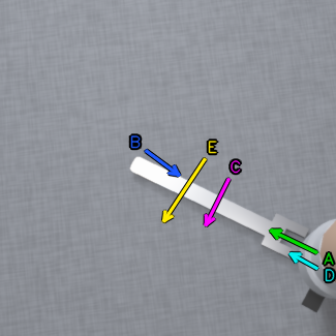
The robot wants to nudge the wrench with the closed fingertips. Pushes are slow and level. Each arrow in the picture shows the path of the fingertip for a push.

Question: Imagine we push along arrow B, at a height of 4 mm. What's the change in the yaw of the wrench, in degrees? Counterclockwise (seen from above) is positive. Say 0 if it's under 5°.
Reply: 0
